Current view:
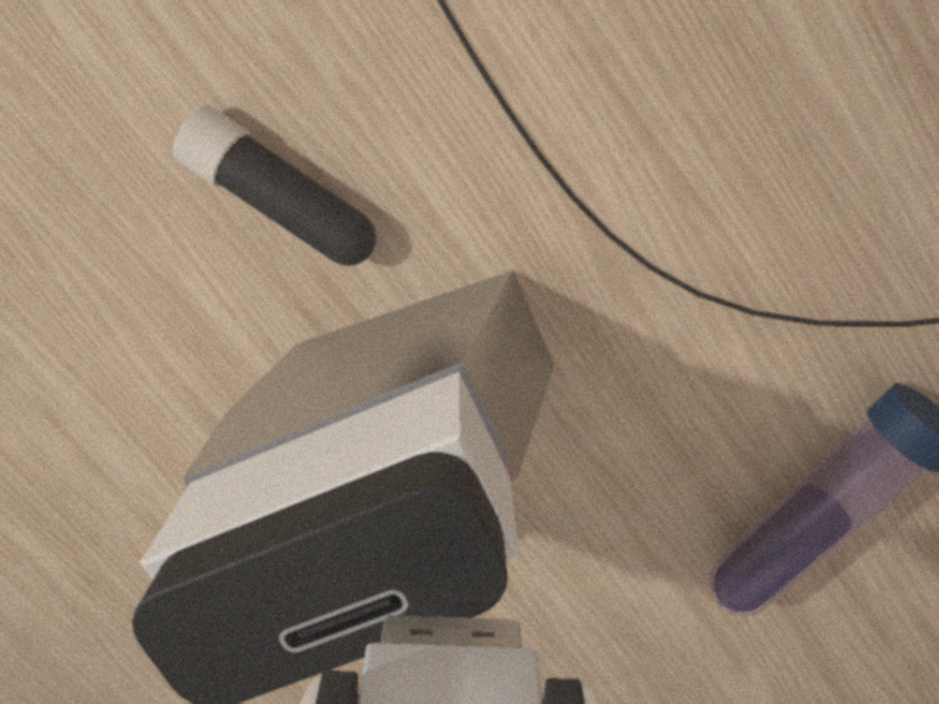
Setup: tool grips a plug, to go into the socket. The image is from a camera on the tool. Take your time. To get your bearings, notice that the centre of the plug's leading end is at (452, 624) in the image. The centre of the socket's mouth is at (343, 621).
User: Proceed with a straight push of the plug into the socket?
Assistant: No. Twist the plug 26 degrees anticlockwise, as seen from its tail end. Shift the plug 26.1 mm to the left and 10.7 mm away from the viewer. Then guide it straight in.
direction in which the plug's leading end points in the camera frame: [-0.01, -0.36, 0.93]
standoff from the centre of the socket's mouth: 10.4 mm
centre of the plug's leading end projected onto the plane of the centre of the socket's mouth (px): (452, 595)
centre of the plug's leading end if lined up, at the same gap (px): (336, 651)
